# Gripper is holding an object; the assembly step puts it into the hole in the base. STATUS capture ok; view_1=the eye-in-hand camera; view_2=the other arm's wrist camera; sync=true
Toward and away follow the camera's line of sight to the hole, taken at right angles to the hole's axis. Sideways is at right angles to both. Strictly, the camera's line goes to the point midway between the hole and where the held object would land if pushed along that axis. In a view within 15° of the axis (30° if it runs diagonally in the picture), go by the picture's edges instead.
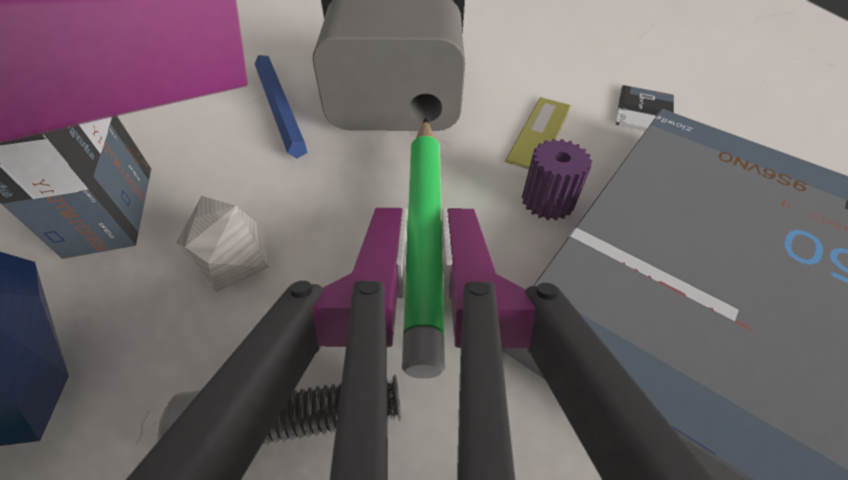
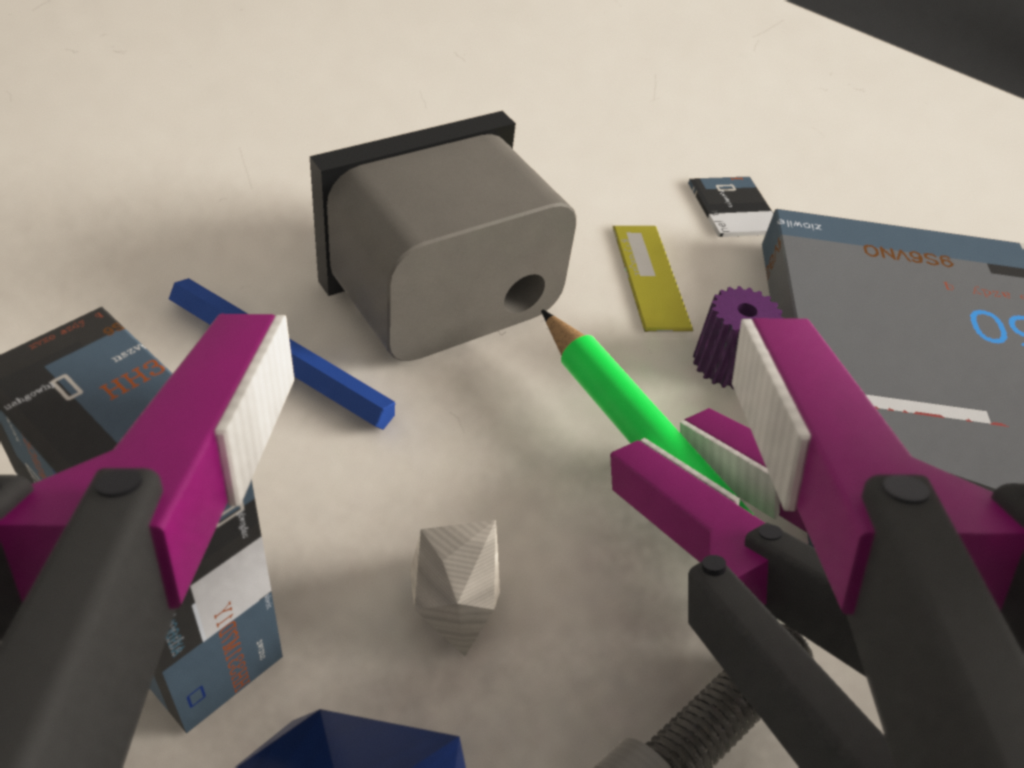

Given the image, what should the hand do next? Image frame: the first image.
Shift the object 1.2 mm to the far side. Then slide it straight in.
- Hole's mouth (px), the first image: (425, 108)
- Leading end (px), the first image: (425, 119)
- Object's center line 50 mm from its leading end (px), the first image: (424, 211)
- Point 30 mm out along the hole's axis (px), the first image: (425, 155)
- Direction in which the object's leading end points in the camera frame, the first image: [0.01, -0.78, 0.62]
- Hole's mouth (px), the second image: (524, 294)
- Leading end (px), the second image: (542, 310)
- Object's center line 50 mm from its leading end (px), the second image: (650, 433)
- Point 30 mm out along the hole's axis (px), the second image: (584, 361)
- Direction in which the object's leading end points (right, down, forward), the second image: [-0.53, -0.66, 0.53]
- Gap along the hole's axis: 9.2 mm
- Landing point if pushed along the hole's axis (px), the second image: (524, 291)
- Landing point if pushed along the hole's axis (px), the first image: (425, 105)
